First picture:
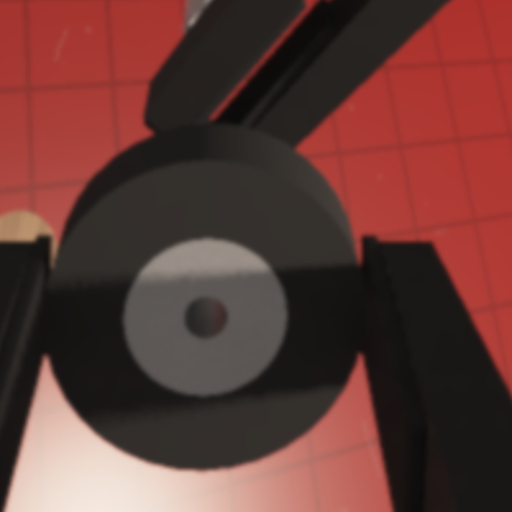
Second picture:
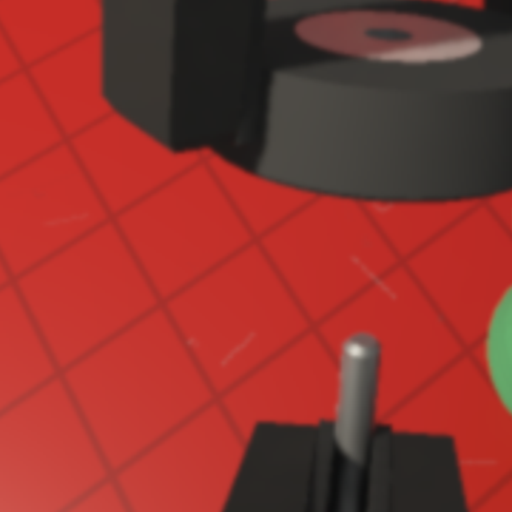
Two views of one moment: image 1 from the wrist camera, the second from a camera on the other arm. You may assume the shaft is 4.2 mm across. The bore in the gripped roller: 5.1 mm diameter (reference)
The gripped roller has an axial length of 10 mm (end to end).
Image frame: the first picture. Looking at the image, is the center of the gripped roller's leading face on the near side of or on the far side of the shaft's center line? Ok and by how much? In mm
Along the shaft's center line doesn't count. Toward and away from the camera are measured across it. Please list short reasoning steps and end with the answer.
The first picture: leading end at [207, 265], shaft at [195, 186]
The second picture: leading end at [379, 132], shaft at [363, 340]
Let g be the gap along the axis, d the offset away from the first picture's camera, and s the offset to the right in the first picture
s ≈ 2.1 mm
In the first picture it looks 9.0 mm out along the axis: 0.47 g + 0.88 d - 0.01 s = 9.0
In the second picture it looks 19.4 mm out along the axis: 0.88 g + 0.37 d - 0.29 s = 19.4
Solving: g = 23.8 mm, d = -2.4 mm
Answer: 2.4 mm to the near side
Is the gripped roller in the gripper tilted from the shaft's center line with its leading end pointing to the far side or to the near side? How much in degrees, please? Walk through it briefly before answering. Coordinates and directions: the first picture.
If it were straight, the gripped roller would be seen about 32° from end-on
It's seen about 32° from end-on
Its back end leans 32 - 32 = 0°
Answer: 0°
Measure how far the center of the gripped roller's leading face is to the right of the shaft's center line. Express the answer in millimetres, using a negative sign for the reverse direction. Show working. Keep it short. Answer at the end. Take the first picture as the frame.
Leading end at [207, 265], shaft at [195, 186]
Gap along the axis ≈ 23.8 mm
Pushed straight on, it lands at [210, 171]
Its miss has a component of 14.3 px right
Scale that way ≈ 6.68 px/mm
Offset = 14.3 / 6.68 = 2.1 mm
Answer: 2.1
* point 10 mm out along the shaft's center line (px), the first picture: [192, 223]
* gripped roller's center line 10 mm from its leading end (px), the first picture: [205, 316]
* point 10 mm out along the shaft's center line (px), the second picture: [371, 249]
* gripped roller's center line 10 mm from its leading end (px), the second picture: [388, 36]
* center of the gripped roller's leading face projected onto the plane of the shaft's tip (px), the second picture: [360, 356]
